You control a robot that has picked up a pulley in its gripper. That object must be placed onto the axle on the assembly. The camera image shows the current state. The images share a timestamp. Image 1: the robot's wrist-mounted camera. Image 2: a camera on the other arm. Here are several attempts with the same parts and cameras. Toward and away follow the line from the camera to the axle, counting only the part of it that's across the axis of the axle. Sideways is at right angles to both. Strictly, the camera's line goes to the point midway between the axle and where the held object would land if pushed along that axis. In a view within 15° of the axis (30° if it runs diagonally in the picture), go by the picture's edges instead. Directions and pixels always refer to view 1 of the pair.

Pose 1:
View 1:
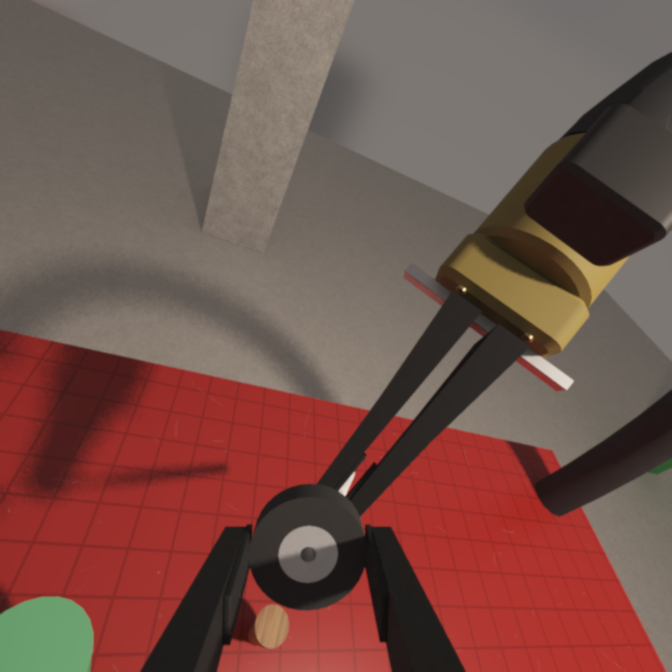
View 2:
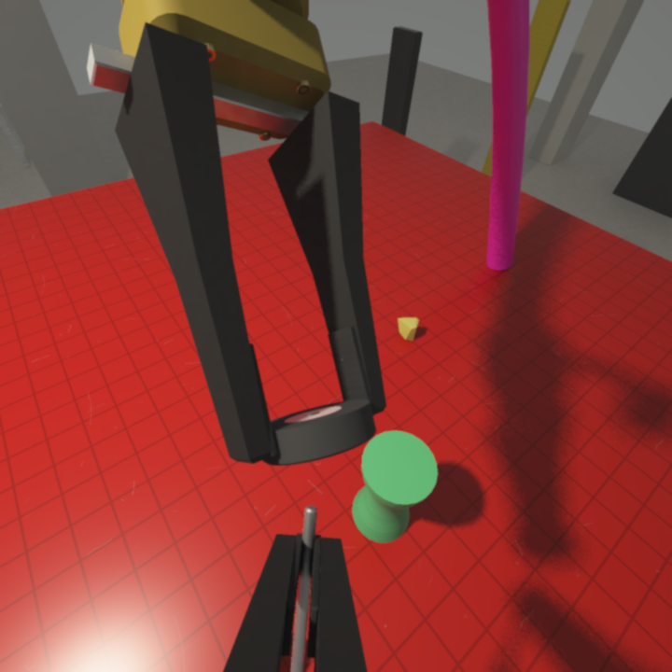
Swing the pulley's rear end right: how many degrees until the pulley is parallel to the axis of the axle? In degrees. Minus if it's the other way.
-17

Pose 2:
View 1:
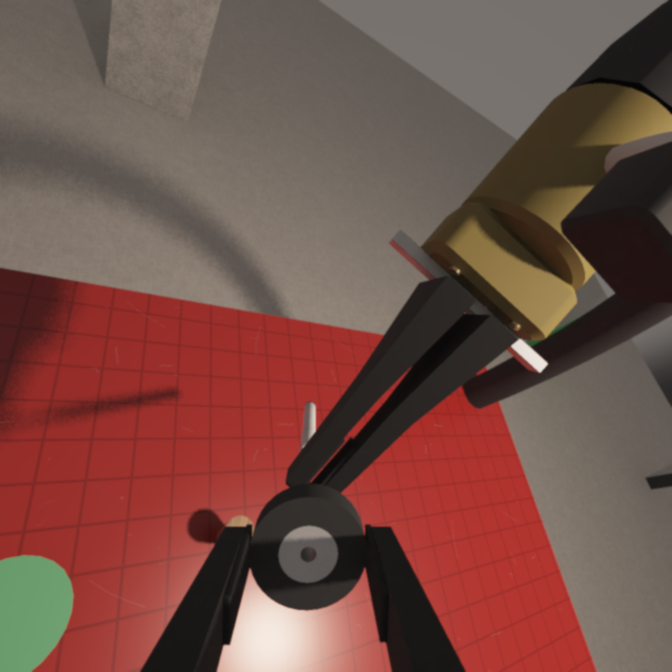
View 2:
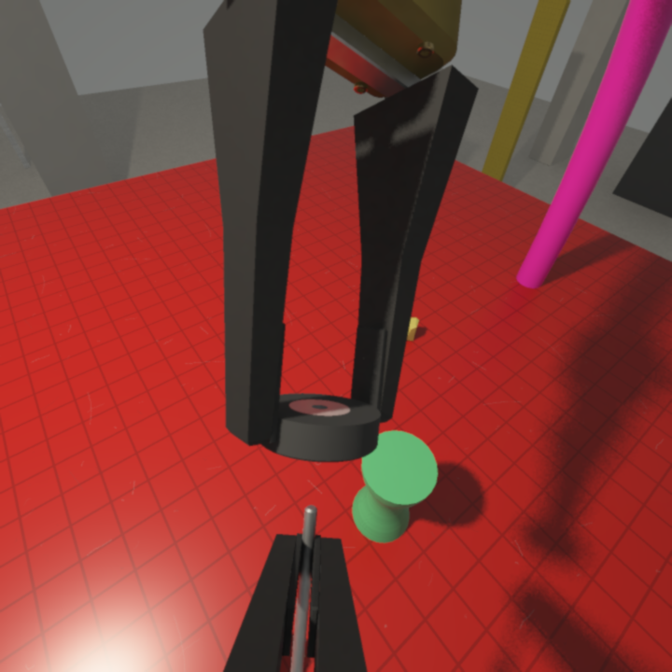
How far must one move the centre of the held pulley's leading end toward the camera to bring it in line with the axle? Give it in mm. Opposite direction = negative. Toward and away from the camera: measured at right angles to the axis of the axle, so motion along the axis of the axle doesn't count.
-2.5
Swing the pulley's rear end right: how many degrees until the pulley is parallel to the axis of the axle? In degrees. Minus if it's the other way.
0

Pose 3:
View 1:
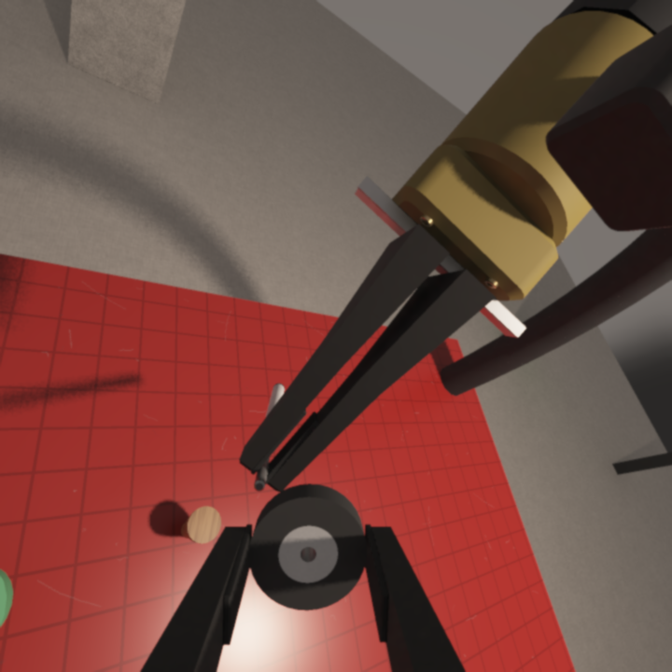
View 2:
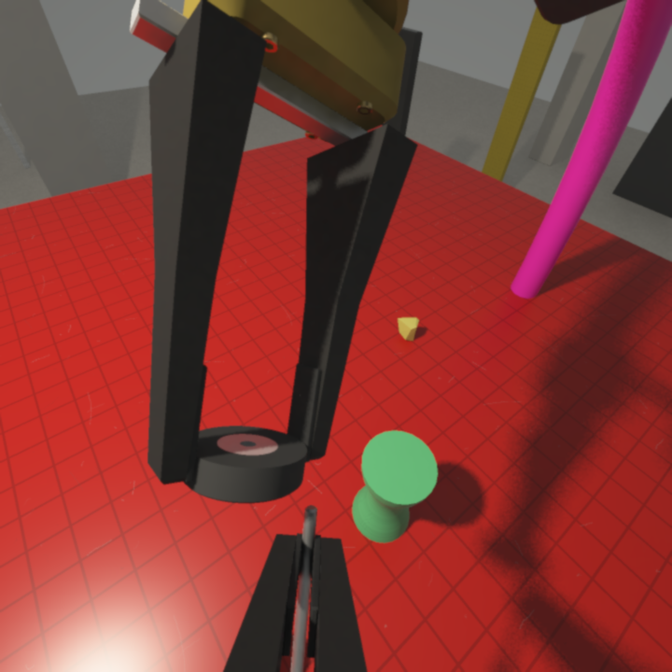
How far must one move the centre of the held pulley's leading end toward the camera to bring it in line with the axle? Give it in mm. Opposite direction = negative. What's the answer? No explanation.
12.6
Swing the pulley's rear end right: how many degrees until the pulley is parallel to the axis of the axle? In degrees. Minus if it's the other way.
3

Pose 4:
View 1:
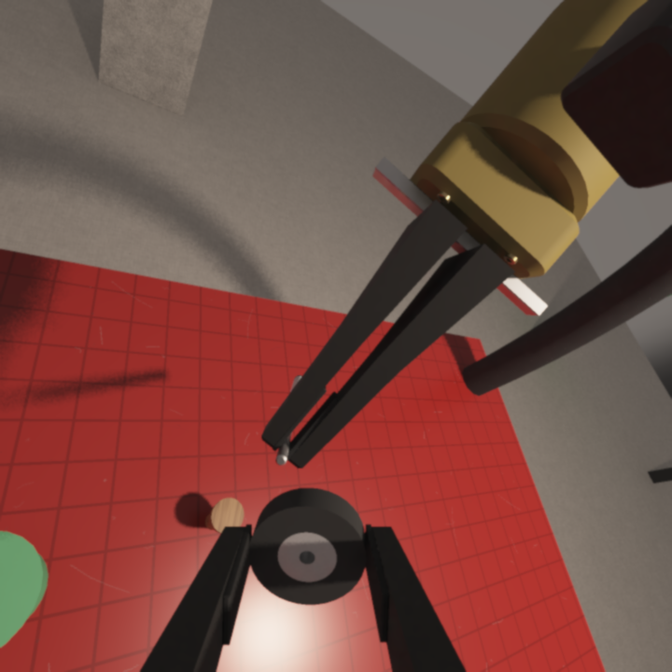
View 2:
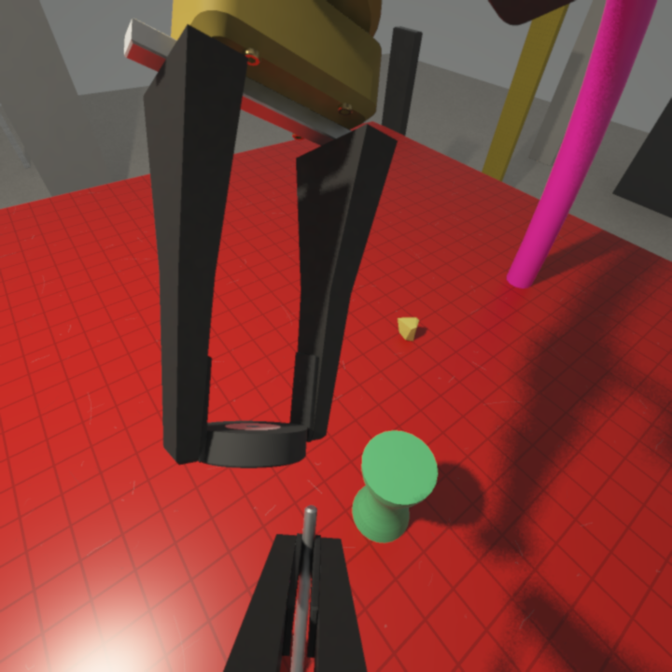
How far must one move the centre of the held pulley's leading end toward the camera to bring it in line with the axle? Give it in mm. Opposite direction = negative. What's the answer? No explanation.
20.1
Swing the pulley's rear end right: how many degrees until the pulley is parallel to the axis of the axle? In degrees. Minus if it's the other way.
4
